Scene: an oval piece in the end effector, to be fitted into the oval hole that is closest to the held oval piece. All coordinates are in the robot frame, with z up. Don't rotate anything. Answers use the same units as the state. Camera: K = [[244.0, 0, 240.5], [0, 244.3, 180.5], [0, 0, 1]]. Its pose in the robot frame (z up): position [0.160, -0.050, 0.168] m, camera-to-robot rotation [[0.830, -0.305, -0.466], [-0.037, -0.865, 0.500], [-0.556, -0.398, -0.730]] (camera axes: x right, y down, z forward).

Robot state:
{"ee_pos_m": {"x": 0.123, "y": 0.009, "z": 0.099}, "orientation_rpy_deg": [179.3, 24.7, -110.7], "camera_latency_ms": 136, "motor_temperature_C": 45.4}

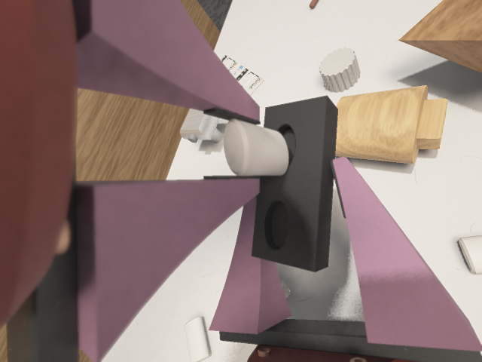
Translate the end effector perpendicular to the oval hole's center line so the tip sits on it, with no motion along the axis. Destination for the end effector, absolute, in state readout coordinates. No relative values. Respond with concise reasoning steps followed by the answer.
Now at {"x": 0.123, "y": 0.009, "z": 0.099}
Move by {"x": 0.002, "y": 0.002, "z": 0.001}
x: 0.123 + 0.002 = 0.125
y: 0.009 + 0.002 = 0.011
z: 0.099 + 0.001 = 0.100
Final answer: {"x": 0.125, "y": 0.011, "z": 0.100}
